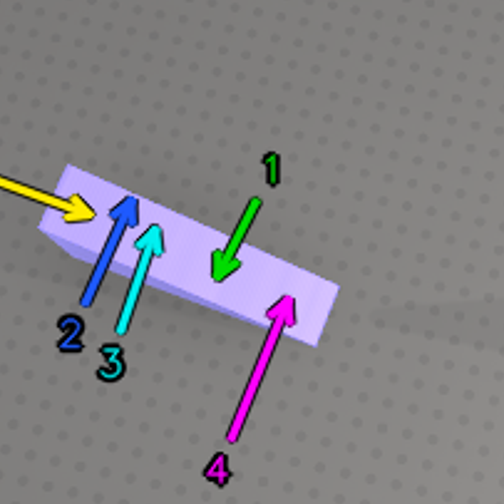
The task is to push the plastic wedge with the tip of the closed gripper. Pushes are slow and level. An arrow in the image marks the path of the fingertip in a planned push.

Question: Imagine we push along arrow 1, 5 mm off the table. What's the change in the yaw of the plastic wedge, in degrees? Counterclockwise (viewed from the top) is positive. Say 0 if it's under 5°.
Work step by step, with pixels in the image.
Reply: The push goes from (256, 201) to (217, 276).
In the image, it goes mostly down.
The center of mass is at (163, 250). Projected to the push's height, it's at (167, 255).
The push's line passes right of the center of mass.
Pushing down, right of the center of mass, turns it clockwise.
Answer: -29
